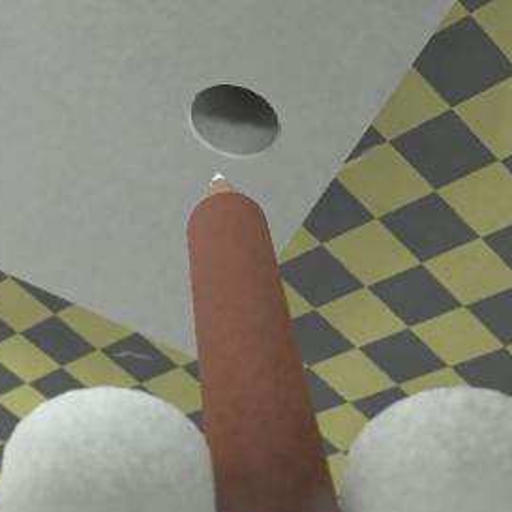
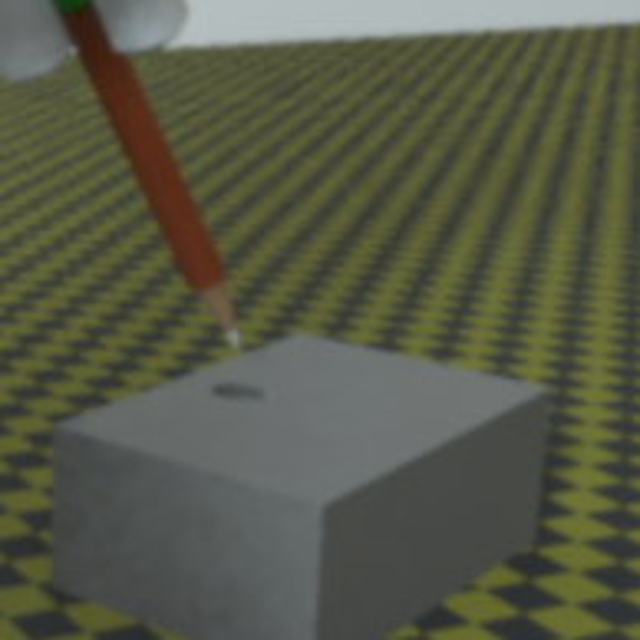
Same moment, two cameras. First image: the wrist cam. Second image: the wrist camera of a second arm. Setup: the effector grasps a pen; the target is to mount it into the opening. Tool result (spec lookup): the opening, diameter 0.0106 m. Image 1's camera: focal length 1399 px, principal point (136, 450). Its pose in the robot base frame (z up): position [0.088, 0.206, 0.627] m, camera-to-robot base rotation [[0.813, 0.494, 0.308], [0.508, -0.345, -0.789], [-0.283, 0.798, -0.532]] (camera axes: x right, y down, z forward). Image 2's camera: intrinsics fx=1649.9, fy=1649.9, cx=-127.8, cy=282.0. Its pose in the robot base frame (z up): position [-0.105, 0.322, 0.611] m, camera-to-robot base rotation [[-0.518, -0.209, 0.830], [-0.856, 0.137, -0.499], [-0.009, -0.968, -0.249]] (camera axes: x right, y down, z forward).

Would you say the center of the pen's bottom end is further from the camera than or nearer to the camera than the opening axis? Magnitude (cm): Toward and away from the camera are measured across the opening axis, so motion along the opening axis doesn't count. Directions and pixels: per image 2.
0.0 cm

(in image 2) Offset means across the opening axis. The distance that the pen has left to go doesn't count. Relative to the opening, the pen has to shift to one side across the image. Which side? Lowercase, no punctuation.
right

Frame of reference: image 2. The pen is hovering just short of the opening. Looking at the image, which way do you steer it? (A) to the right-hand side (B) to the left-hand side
A

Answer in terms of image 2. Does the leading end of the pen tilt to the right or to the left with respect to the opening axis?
Right

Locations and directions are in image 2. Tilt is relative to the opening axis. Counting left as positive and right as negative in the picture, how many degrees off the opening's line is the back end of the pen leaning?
21°

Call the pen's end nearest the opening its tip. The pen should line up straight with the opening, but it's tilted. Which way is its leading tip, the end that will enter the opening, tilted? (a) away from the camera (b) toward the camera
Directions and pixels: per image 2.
a

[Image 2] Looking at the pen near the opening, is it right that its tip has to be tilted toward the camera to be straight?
Yes
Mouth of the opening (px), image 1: (233, 122)
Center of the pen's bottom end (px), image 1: (218, 176)
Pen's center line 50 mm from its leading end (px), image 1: (247, 350)
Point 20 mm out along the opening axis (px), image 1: (188, 245)
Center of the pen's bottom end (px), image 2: (238, 346)
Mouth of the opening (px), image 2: (239, 390)
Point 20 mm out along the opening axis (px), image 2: (244, 295)
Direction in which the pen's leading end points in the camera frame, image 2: [0.44, 0.73, 0.52]
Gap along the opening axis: 0.9 cm
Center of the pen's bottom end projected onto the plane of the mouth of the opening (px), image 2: (236, 391)
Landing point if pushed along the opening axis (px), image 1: (238, 121)
